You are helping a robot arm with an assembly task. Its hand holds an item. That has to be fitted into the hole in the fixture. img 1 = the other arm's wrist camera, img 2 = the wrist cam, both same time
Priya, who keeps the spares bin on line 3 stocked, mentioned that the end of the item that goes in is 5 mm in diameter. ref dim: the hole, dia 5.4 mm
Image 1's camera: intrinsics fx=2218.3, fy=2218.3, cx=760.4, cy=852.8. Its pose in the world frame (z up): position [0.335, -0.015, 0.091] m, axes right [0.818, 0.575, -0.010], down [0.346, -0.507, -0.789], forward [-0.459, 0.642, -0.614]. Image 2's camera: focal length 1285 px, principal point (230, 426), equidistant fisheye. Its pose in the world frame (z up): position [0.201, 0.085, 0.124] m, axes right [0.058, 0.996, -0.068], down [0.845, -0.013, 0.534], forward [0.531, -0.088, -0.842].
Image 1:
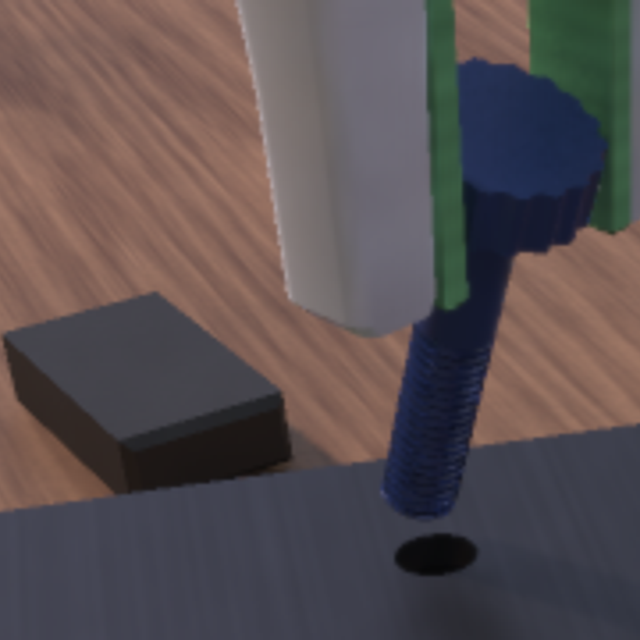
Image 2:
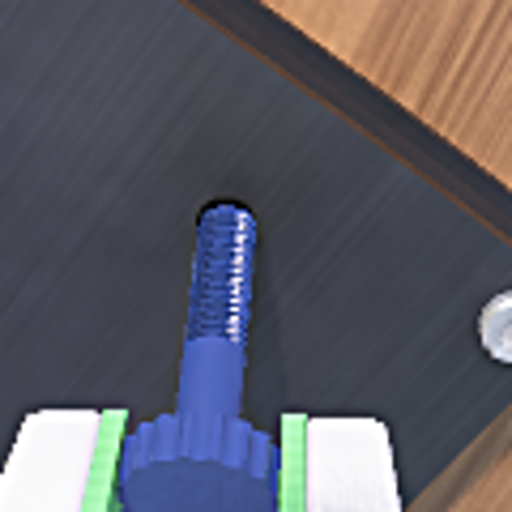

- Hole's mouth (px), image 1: (436, 554)
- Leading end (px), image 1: (418, 494)
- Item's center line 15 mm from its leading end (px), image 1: (458, 312)
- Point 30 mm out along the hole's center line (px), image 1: (382, 87)
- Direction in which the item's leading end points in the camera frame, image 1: [-0.27, 0.59, 0.76]
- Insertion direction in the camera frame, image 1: [0.01, 0.79, 0.61]
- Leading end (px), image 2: (228, 225)
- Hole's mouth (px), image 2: (225, 225)
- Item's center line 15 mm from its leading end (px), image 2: (213, 362)
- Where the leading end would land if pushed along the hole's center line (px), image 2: (231, 209)
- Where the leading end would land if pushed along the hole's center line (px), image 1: (424, 544)
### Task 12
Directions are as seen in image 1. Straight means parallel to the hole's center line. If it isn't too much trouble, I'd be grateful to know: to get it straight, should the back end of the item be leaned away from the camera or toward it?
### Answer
Away
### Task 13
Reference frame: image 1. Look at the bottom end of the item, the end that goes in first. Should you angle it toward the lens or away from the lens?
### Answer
toward
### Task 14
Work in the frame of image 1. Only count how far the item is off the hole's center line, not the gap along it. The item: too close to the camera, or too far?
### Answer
Too far
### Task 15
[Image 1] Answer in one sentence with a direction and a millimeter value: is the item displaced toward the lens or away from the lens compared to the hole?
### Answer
It is displaced 1.5 mm away from the lens.
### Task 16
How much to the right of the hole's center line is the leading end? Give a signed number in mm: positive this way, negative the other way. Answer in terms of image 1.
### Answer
-0.7
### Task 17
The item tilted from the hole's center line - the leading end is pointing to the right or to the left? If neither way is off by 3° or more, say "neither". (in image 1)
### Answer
Left
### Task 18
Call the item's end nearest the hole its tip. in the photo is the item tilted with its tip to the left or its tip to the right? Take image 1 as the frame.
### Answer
left
